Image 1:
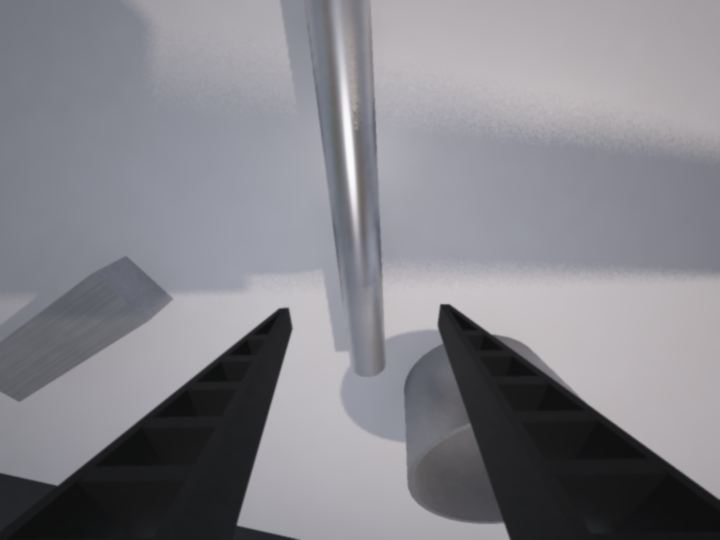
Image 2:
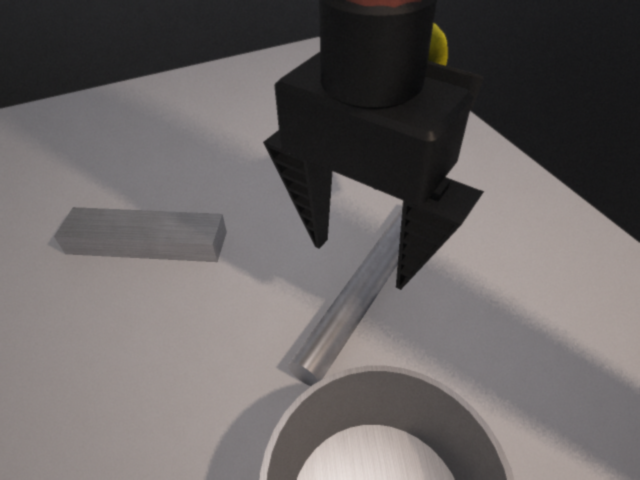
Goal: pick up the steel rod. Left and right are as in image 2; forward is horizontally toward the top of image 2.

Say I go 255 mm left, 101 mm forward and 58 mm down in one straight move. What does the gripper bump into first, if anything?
The solid steel bar
